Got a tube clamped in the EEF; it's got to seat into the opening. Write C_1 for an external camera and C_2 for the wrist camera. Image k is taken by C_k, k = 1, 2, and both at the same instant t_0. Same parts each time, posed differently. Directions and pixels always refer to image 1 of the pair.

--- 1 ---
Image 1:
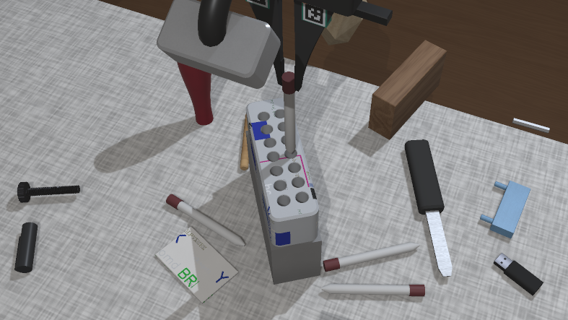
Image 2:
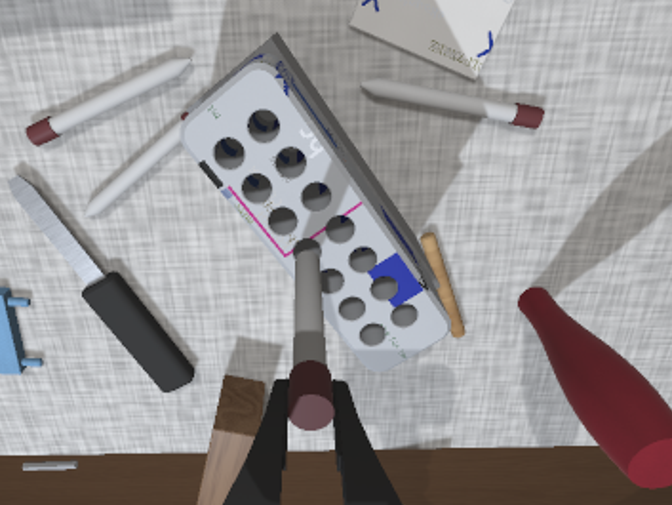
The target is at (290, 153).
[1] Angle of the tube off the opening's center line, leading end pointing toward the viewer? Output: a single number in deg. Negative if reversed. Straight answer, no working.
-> 0

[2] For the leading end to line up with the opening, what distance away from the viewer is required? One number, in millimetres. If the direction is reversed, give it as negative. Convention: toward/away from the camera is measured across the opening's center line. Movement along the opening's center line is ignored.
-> 0.0

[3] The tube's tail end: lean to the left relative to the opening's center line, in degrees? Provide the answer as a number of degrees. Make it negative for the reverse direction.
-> 0

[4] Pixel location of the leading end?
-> (290, 152)

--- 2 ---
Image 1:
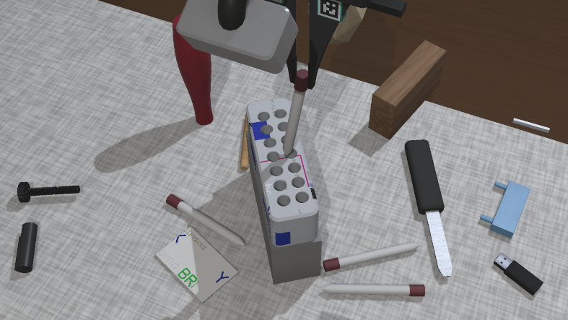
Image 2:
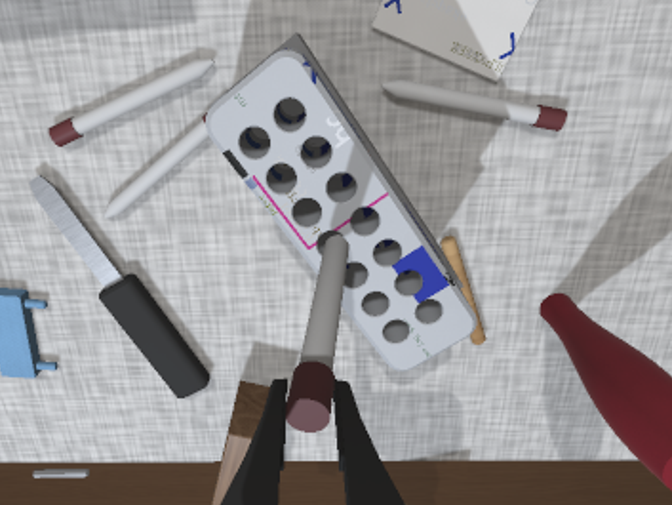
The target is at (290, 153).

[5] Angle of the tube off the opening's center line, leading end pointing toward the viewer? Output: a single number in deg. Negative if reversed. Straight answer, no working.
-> 3

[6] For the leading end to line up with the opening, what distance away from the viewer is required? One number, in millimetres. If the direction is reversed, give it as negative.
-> 1.6

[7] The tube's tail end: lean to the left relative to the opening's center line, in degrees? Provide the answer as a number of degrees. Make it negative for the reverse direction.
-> -9

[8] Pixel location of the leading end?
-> (286, 154)

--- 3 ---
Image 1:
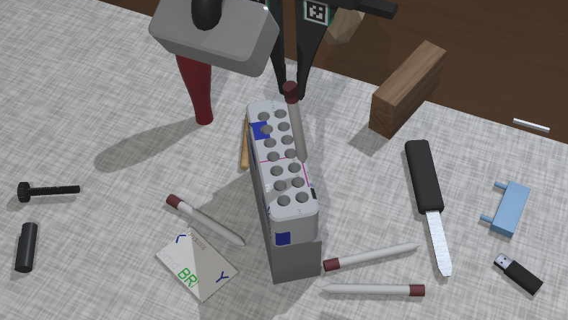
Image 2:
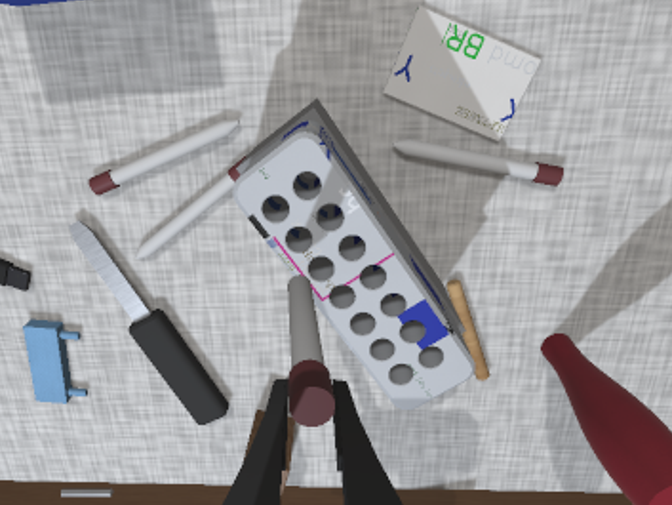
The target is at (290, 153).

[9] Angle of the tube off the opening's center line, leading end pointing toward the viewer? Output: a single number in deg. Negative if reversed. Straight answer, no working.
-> -1

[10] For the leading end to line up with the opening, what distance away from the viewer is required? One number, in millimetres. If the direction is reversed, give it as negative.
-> 17.8

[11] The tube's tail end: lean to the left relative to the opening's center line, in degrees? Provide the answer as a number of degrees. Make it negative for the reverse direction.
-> 6

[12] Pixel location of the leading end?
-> (303, 162)

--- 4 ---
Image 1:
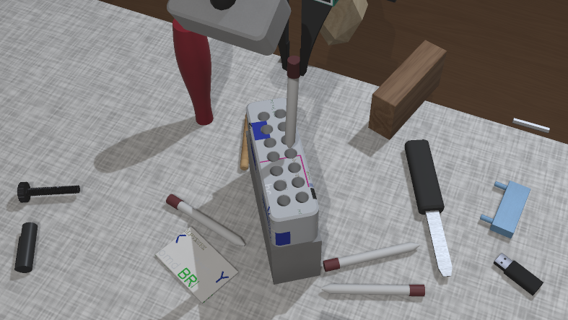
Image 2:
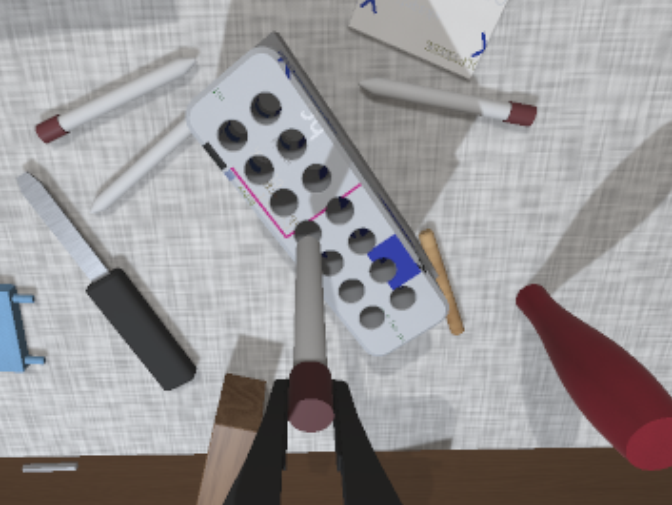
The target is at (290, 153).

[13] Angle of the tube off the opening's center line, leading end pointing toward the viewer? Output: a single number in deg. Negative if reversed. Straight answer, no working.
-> 6

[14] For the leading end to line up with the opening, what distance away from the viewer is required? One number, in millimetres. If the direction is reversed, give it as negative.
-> 1.3

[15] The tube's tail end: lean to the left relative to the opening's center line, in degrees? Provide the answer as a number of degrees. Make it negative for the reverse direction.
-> -3

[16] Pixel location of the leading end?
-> (289, 147)

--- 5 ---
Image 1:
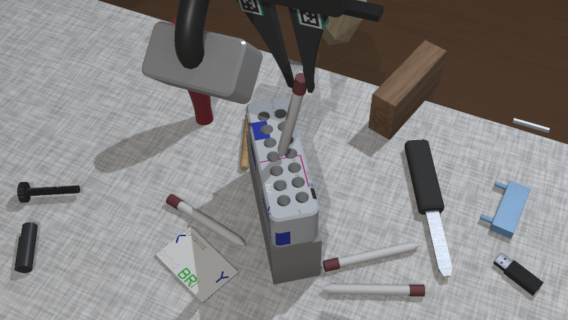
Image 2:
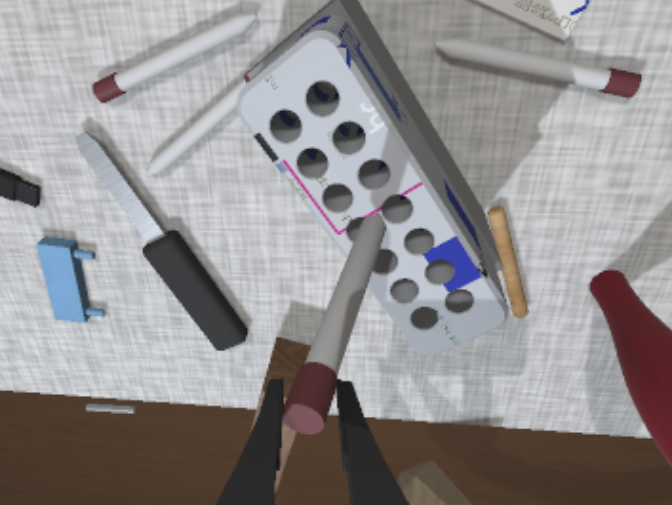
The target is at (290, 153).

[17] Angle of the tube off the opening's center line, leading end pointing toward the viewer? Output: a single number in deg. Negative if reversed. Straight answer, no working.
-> 2

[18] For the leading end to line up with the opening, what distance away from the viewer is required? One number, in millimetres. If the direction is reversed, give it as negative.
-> 3.9

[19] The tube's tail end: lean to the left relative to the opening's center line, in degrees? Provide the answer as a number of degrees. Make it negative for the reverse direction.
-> -11

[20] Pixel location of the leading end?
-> (280, 156)
